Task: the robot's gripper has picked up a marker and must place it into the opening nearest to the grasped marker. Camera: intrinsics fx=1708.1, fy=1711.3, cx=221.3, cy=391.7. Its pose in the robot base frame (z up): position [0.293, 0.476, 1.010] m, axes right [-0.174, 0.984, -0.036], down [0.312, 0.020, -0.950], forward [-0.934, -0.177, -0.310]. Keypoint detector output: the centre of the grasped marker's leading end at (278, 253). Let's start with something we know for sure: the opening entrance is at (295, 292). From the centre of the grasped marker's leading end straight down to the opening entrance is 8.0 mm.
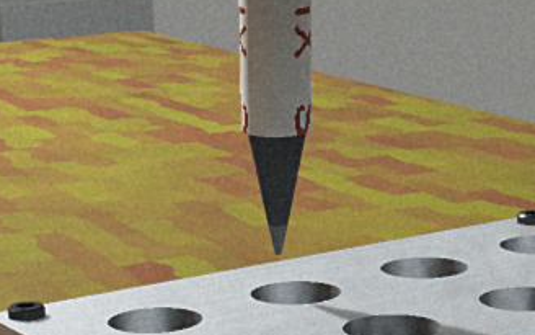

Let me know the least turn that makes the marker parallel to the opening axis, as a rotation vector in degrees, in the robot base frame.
[1, -3, 0]

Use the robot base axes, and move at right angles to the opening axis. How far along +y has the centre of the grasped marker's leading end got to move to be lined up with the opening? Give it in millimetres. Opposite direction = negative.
3

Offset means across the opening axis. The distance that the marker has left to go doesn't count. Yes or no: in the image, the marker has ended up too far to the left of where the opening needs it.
Yes

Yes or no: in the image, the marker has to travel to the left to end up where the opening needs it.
No

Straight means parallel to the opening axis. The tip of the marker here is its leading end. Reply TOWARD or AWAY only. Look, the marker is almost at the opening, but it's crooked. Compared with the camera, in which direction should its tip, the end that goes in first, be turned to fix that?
TOWARD

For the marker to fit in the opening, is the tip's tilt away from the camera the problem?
Yes

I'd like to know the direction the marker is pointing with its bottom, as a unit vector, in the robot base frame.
[-0.06, -0.02, -1.00]

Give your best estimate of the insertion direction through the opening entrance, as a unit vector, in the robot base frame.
[0.00, 0.00, -1.00]

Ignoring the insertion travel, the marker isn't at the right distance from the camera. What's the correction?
Move it farther from the camera.

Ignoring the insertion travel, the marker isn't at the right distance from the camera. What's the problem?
It's too close to the camera.
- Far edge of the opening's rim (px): (295, 281)
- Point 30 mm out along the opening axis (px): (291, 129)
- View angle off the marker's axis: 73°
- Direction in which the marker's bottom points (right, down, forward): [0.02, 0.93, 0.37]
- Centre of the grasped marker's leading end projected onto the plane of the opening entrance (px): (279, 296)
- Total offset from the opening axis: 4 mm
